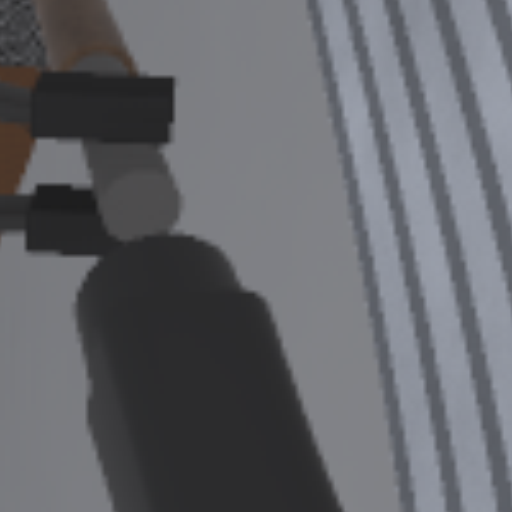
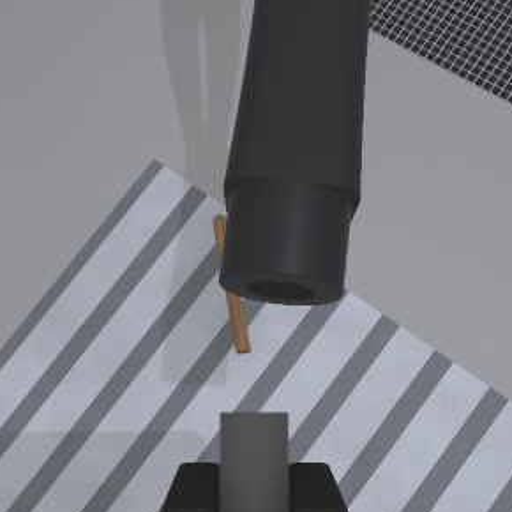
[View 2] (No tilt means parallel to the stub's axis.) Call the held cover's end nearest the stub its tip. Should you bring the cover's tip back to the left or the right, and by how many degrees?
The right, 6°
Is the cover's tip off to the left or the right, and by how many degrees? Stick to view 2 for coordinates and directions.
The left, 6°
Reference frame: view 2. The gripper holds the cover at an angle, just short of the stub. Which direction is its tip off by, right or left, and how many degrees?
Left, 6 degrees
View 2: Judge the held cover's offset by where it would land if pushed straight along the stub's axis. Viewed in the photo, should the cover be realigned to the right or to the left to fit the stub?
Left
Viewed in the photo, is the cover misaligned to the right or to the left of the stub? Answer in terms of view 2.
Right
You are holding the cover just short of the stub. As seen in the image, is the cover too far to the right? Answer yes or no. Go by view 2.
Yes
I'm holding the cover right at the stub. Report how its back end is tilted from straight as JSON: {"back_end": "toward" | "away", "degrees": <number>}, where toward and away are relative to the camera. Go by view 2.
{"back_end": "away", "degrees": 3}
